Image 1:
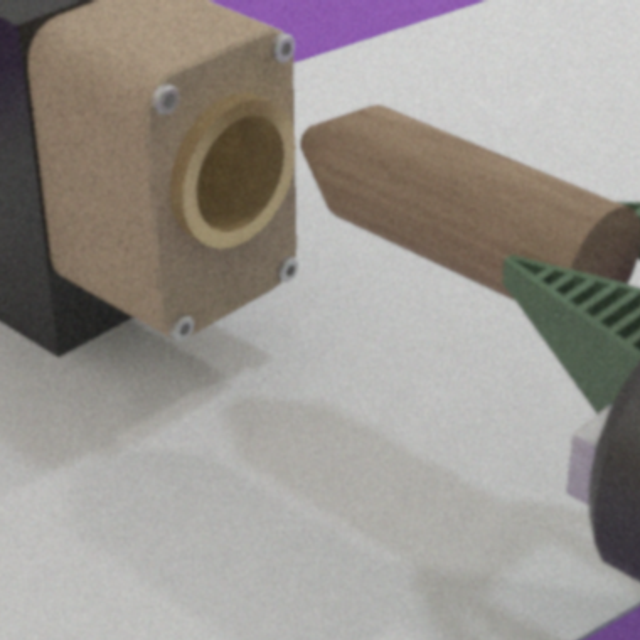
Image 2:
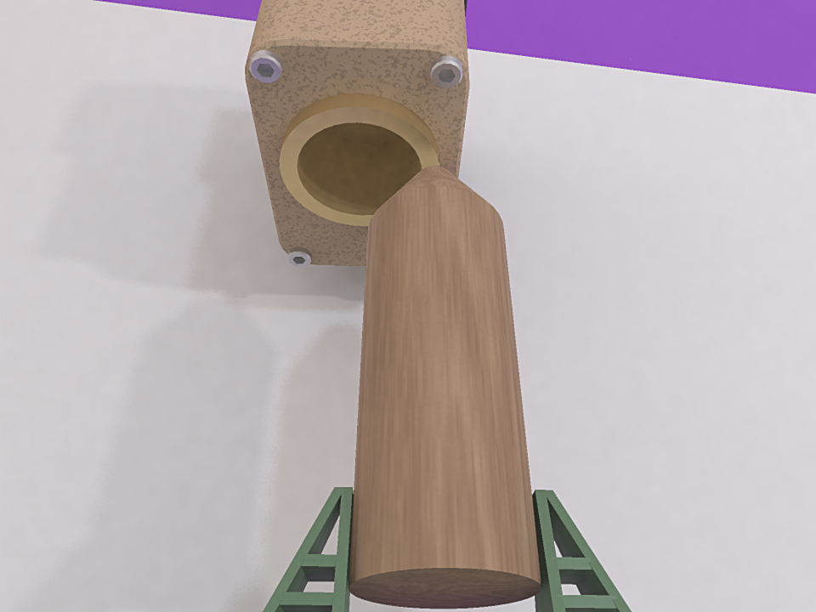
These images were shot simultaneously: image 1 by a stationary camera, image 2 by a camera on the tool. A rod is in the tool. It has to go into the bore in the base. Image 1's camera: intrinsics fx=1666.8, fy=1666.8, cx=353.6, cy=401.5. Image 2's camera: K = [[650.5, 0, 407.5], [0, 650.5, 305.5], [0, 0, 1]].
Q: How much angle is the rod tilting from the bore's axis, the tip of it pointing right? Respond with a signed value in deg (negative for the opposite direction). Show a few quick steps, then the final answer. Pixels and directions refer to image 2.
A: Tip at (434, 178)
50 mm back along its center line: (438, 371)
If it were straight, that would be at (437, 371)
The difference has a component of 1.7 px right
At about 5.44 px/mm, that's 1.7 / 5.44 = 0.3 mm
Its back end leans asin(0.3 / 50) = 0° that way
So: 0
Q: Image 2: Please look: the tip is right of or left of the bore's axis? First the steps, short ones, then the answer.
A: Tip at (434, 178), bore at (359, 172)
Gap along the axis ≈ 6.7 mm
Pushed straight in, it lands at (433, 157)
Its miss has a component of 73.4 px right
Scale that way ≈ 4.23 px/mm
Offset = 73.4 / 4.23 = 17.4 mm
So: Right
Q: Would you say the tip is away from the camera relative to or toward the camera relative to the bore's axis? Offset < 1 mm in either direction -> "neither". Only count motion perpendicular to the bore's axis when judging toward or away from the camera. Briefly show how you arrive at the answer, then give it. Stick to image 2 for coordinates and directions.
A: Image 2: tip at (434, 178), bore at (359, 172)
Image 1: tip at (310, 139), bore at (241, 174)
Let g be the gap along the axis, d the offset away from image 2's camera, and s the offset to the right in image 2
s ≈ 17.3 mm
In image 2 it looks -0.3 mm out along the axis: 0.69 g + 0.72 d - 0.06 s = -0.3
In image 1 it looks -15.1 mm across the axis (down is positive): 0.78 d - 0.62 s = -15.1
Solving: g = 6.9 mm, d = -5.6 mm
So: Toward
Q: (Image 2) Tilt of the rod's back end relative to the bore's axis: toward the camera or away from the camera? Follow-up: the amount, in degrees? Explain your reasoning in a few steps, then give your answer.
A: If it were straight, the rod would be seen about 44° from end-on
It's seen about 44° from end-on
Its back end leans 44 - 44 = 0°
So: 0 degrees
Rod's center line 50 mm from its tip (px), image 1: (468, 209)
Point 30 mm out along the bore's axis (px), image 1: (331, 217)
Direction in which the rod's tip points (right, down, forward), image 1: [-0.74, -0.41, 0.54]
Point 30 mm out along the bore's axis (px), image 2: (352, 271)
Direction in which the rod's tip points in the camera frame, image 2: [0.01, -0.82, 0.57]
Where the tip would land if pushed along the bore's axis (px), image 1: (291, 130)
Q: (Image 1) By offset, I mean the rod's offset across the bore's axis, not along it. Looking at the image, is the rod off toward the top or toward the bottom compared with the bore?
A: It's off toward the top of the image.
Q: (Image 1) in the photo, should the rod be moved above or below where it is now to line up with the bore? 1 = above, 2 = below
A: 2
